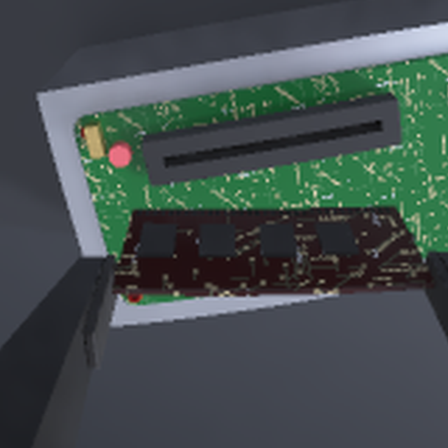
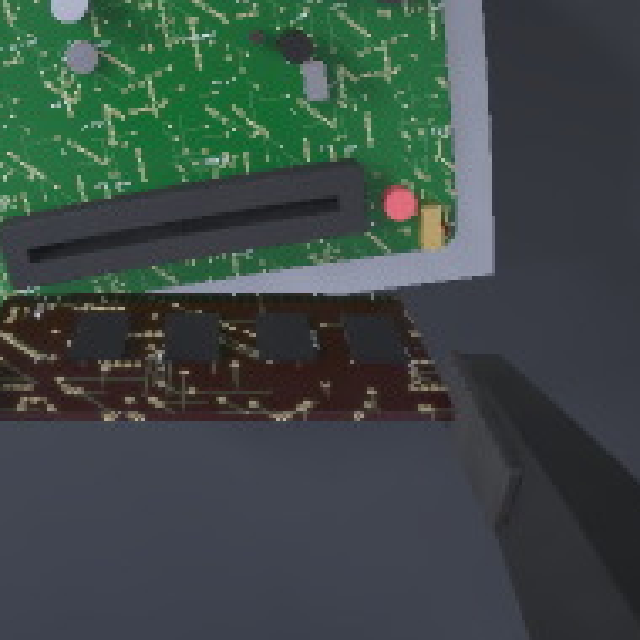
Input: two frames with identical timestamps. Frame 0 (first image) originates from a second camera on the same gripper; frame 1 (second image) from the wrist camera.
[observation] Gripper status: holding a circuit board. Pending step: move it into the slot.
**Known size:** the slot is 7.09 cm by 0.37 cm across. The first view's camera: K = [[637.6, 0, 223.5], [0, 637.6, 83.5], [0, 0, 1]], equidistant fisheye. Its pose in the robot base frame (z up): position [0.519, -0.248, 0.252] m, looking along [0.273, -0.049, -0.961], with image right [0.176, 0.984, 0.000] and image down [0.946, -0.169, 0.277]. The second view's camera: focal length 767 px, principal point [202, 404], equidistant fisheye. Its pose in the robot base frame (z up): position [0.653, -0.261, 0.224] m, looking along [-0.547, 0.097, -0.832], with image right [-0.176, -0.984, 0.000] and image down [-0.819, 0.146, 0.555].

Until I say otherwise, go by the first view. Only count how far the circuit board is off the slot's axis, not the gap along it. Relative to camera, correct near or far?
Near
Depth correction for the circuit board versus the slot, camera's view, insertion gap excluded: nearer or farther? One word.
nearer
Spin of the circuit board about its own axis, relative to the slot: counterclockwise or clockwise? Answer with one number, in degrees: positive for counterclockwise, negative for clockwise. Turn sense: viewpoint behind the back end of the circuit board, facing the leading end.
-10
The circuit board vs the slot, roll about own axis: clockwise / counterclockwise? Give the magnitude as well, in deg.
10 degrees clockwise
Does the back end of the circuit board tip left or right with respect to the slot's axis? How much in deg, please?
0 degrees
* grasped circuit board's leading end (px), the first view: [266, 210]
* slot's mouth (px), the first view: [273, 144]
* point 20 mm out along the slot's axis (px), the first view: [278, 170]
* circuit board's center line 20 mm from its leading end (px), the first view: [271, 251]
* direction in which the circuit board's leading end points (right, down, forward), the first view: [0.00, -0.29, 0.96]
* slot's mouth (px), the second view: [180, 228]
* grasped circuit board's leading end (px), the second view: [202, 296]
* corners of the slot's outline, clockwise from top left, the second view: [26, 249], [338, 195], [340, 211], [30, 263]
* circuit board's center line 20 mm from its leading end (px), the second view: [202, 353]
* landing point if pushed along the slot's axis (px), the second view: [202, 217]
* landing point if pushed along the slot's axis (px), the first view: [258, 152]
